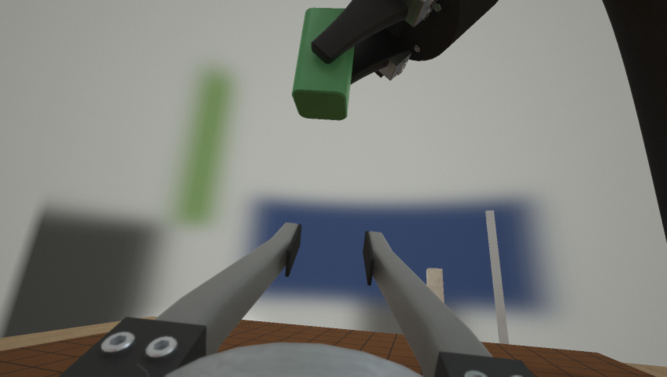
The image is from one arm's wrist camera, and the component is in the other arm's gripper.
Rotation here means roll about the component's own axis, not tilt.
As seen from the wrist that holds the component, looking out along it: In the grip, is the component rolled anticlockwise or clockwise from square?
clockwise
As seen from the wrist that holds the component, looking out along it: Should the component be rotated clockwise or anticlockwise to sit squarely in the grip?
anticlockwise
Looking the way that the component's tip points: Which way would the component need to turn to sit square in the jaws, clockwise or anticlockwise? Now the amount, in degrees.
anticlockwise, 9 degrees
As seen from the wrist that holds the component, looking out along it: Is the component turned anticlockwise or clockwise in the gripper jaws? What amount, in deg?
clockwise, 9 degrees
